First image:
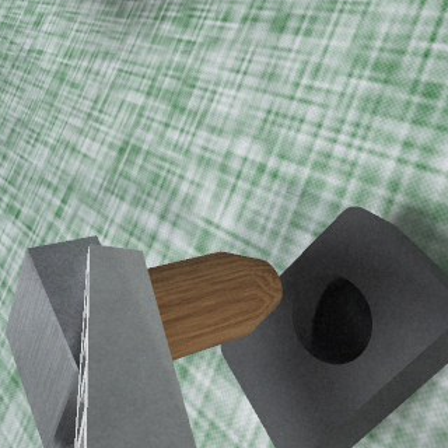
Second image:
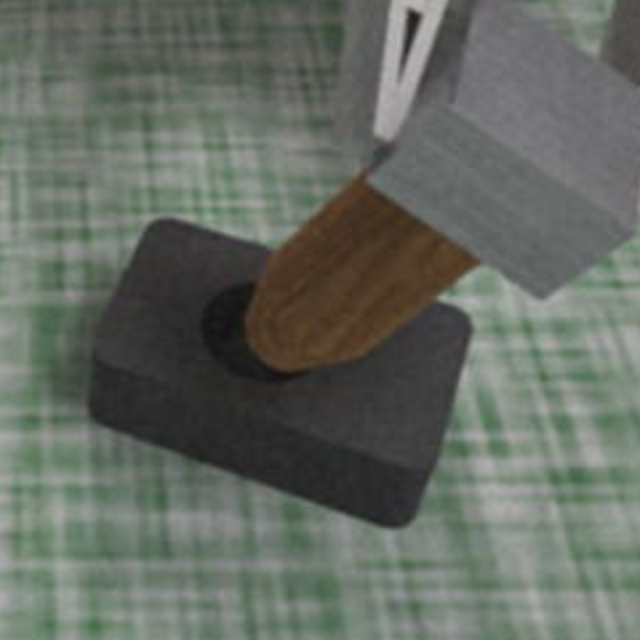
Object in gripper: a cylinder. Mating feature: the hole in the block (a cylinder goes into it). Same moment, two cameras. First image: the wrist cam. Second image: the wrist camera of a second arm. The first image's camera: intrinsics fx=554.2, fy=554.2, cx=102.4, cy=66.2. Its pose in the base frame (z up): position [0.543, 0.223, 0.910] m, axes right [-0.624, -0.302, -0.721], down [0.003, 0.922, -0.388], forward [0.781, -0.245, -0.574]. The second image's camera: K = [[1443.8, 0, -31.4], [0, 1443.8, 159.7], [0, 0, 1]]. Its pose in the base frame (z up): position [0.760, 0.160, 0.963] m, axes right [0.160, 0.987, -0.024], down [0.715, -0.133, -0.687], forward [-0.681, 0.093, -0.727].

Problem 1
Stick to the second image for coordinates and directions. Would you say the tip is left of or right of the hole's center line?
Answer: Right
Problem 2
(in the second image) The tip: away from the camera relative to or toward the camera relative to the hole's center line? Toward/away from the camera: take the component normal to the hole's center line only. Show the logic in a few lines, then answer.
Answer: The second image: tip at x=277, y=337, hole at x=263, y=330
The first image: tip at x=264, y=283, hole at x=330, y=317
Let g be the gap along the axis, d the offset away from the second image's camera, and s the offset to the right in the second image
s ≈ 2.5 mm
In the second image it looks -0.5 mm out along the axis: 0.61 g + 0.79 d - 0.01 s = -0.5
In the first image it looks 16.5 mm out along the axis: 0.45 g - 0.76 d + 0.47 s = 16.5
Solving: g = 14.3 mm, d = -11.7 mm
So: Toward
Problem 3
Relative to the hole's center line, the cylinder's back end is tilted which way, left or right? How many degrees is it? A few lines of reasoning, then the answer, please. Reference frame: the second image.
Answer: Tip at x=277, y=337
50 mm back along its center line: x=482, y=164
If it were straight, that would be at x=325, y=115
The difference has a component of 165.3 px right
At about 7.7 px/mm, that's 165.3 / 7.7 = 21.5 mm
Its back end leans asin(21.5 / 50) = 25° that way, so its tip points left
So: Right, 25 degrees
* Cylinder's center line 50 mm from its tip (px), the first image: x=97, y=330
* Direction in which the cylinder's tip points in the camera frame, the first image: [0.87, -0.02, 0.49]
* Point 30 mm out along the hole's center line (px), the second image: x=286, y=216
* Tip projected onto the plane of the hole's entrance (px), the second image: x=266, y=388
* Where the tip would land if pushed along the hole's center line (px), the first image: x=293, y=291
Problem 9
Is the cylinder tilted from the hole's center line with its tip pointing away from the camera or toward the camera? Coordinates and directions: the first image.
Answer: Toward
